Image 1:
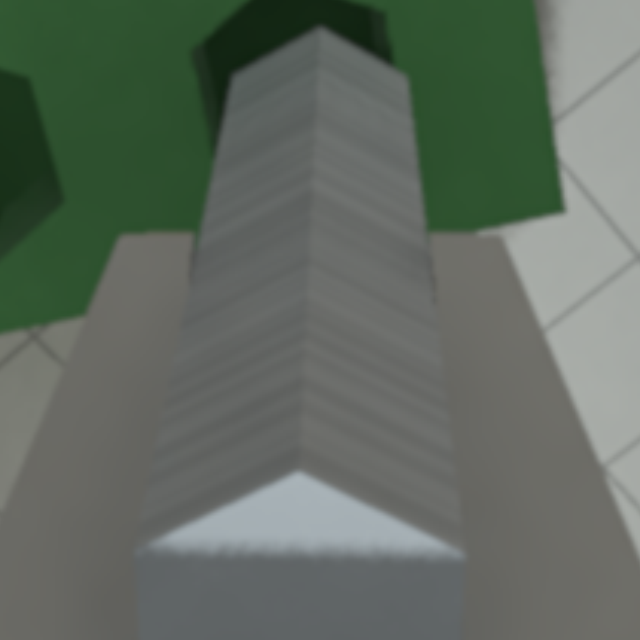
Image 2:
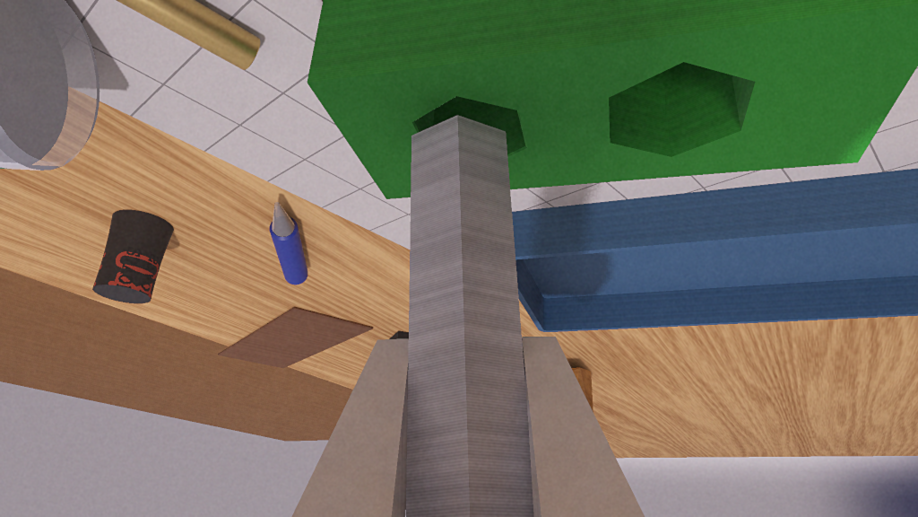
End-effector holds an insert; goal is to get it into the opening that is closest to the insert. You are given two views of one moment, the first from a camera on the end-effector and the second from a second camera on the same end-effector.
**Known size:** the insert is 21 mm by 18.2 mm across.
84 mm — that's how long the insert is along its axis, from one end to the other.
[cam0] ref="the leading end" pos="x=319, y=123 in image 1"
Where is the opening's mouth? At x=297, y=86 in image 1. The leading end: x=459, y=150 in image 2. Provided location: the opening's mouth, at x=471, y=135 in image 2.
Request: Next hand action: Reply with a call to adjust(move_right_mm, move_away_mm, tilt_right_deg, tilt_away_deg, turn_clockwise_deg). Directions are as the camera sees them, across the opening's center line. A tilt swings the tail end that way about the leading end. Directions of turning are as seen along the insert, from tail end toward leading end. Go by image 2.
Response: adjust(2.2, 2.5, -4, 4, -12)
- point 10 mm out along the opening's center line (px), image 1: x=303, y=111
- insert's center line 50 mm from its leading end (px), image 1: x=311, y=346
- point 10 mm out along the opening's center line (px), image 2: x=468, y=176
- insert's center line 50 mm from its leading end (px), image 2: x=467, y=397
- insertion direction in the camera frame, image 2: [0.05, -0.91, 0.41]
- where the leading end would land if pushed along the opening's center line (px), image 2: x=460, y=127
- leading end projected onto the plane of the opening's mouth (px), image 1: x=316, y=109
